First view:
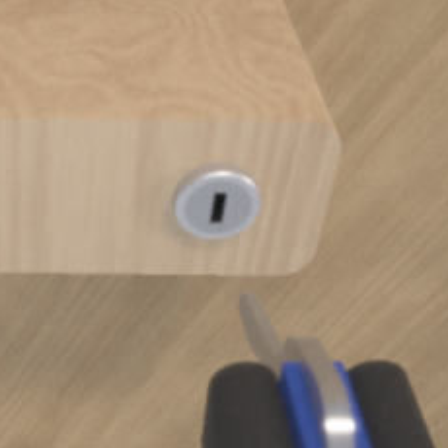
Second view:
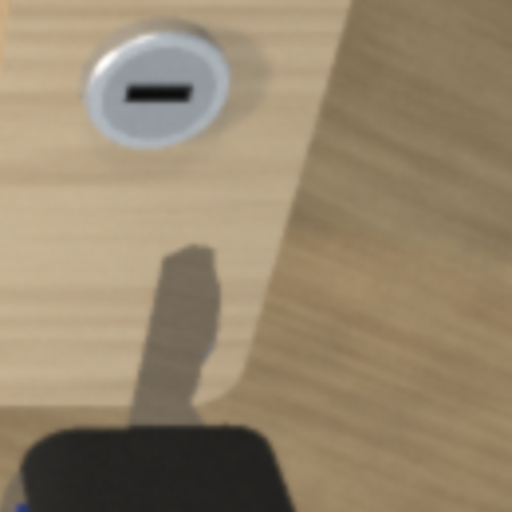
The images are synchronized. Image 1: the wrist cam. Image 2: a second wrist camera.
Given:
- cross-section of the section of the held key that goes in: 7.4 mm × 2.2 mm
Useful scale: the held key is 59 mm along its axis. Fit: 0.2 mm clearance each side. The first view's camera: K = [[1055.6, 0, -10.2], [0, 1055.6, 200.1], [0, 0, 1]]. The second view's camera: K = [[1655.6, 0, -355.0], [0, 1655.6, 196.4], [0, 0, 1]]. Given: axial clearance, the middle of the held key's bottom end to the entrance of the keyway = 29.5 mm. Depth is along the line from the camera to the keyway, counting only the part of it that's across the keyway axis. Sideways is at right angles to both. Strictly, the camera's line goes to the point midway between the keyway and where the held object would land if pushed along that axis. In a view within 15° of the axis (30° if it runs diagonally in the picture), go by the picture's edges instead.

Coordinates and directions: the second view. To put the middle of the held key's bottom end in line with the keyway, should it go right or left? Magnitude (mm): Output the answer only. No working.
right, 2 mm
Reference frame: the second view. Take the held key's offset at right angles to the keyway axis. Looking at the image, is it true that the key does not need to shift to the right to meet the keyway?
No
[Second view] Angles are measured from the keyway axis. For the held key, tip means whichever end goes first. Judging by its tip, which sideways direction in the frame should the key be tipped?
Left
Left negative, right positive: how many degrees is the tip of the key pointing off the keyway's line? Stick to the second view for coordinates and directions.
18°
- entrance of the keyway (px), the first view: [218, 207]
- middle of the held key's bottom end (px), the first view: [244, 304]
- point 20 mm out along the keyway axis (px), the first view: [234, 276]
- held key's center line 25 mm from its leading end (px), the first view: [276, 371]
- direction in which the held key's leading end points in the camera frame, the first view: [0.03, -0.32, 0.95]
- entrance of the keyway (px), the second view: [158, 94]
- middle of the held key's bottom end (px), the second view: [201, 254]
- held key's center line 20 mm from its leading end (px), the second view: [177, 382]
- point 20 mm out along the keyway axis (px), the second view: [198, 198]
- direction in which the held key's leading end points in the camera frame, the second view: [0.36, -0.60, 0.72]
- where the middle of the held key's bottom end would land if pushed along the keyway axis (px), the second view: [141, 94]
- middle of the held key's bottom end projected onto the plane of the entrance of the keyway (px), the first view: [219, 199]
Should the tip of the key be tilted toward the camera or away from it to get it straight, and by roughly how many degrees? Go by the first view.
Toward the camera, 19°
